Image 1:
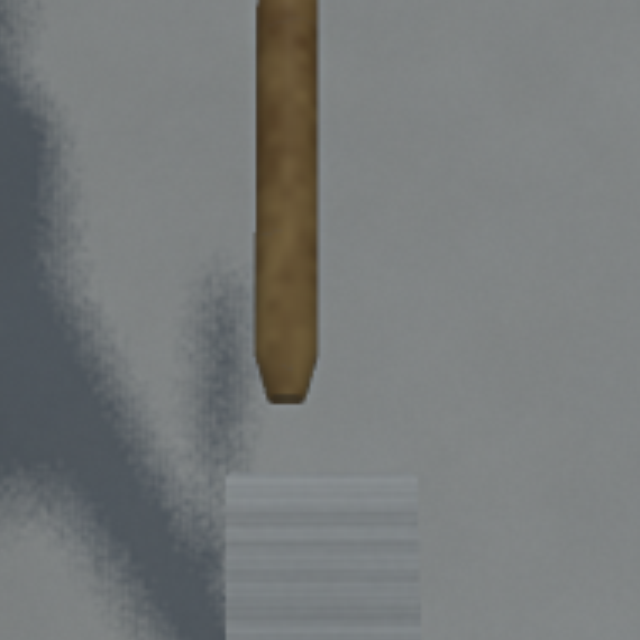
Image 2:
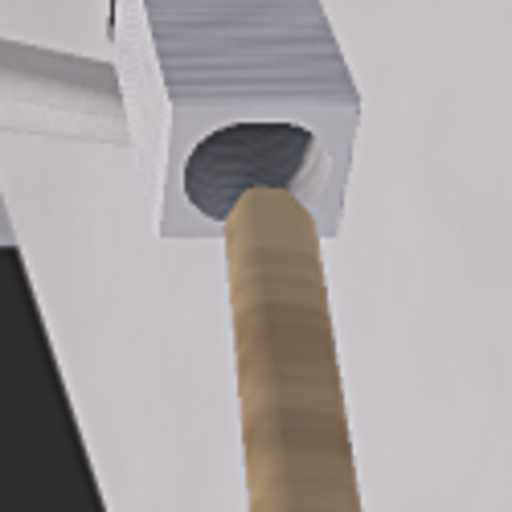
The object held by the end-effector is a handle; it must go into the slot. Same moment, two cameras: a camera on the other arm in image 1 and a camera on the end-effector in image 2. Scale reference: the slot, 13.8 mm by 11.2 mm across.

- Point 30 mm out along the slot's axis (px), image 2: (322, 382)
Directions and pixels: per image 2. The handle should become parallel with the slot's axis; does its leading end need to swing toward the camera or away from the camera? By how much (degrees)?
Toward, 2 deg
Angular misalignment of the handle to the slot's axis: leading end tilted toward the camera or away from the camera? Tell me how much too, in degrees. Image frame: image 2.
Away, 2 deg
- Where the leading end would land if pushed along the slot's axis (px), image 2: (250, 149)
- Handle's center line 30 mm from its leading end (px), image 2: (295, 430)
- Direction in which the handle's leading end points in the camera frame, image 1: [-0.01, 0.99, -0.14]
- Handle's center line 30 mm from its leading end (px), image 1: (287, 70)
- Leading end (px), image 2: (267, 203)
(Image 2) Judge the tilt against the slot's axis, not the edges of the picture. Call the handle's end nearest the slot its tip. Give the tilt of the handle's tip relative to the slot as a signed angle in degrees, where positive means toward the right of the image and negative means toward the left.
+6°
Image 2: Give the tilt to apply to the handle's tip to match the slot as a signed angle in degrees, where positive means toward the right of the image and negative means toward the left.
-6°
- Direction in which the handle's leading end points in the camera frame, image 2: [-0.03, -0.61, 0.79]
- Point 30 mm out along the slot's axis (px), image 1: (314, 177)
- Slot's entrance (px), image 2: (256, 173)
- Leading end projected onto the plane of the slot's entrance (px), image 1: (286, 495)
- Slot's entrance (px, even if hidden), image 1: (316, 497)
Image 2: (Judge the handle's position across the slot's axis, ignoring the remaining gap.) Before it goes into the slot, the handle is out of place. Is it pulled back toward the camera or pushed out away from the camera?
Pulled back
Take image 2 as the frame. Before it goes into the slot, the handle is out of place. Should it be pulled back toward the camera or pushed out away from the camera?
Pushed out
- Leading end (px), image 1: (286, 399)
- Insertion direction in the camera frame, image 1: [-0.01, 0.97, -0.24]
